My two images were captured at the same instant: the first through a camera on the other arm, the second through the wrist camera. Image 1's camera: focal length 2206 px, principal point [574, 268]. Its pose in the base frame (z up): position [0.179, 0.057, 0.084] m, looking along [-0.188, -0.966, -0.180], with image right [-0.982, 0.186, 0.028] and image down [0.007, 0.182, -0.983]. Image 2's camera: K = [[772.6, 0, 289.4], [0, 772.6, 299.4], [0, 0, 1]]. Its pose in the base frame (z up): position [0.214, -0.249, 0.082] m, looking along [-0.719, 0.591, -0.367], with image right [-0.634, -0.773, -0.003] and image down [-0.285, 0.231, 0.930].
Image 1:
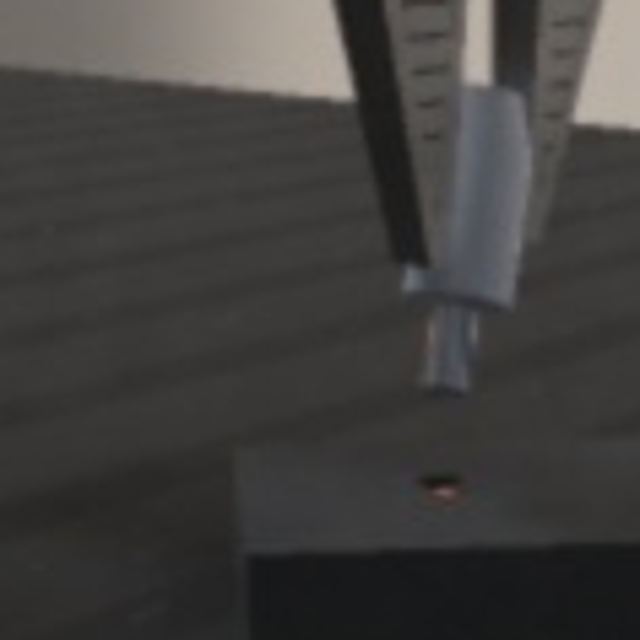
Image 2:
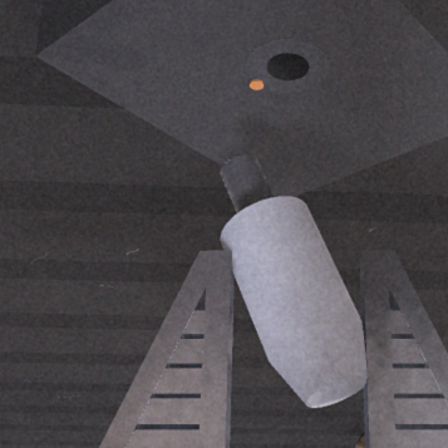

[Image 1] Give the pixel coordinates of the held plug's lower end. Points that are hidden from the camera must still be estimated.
[443, 396]
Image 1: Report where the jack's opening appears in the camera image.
[438, 482]
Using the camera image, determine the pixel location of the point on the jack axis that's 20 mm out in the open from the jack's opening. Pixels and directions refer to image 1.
[441, 317]
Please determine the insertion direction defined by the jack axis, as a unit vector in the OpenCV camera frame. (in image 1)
[-0.03, 0.98, 0.18]
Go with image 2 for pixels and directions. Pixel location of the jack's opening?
[287, 66]
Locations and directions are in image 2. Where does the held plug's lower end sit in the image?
[237, 163]
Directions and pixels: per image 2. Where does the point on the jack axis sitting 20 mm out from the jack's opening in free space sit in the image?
[287, 193]
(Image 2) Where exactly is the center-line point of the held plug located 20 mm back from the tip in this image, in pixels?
[289, 281]
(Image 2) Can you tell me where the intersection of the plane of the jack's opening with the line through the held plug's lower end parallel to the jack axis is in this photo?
[239, 88]
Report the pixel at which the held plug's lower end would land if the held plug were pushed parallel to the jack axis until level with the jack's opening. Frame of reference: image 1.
[441, 502]
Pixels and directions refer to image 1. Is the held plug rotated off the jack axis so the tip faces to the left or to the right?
left
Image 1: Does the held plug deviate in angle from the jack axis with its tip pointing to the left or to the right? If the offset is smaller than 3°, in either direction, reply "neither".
left
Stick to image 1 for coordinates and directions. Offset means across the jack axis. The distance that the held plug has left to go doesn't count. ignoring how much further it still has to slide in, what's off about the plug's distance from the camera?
it's too close
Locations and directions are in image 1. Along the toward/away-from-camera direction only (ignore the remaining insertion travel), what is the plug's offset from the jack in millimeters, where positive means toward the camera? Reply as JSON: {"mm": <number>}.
{"mm": 8}
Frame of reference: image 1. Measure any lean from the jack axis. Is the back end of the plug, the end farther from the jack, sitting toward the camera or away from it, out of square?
Away from it
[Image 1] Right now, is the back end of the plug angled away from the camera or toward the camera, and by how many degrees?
Away from the camera, 21 degrees
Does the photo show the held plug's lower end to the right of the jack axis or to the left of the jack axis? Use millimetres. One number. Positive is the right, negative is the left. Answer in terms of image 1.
0
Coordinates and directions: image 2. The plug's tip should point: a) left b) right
b
